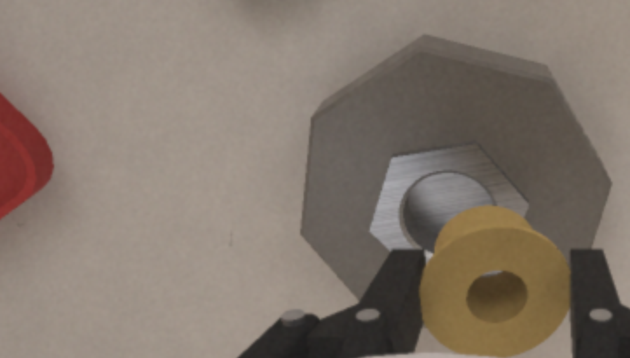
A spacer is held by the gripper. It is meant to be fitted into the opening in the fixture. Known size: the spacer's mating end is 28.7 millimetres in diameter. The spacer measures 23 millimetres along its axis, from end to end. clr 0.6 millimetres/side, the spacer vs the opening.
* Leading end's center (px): [486, 252]
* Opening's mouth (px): [449, 217]
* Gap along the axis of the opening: 37 mm
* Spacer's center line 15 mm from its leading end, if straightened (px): [487, 279]
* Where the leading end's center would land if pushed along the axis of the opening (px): [485, 201]

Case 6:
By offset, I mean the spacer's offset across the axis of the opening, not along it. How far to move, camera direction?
6 mm away from the camera.

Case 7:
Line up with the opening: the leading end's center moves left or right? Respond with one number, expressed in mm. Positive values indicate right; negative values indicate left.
-11

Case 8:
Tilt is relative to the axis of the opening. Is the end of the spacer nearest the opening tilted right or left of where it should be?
left
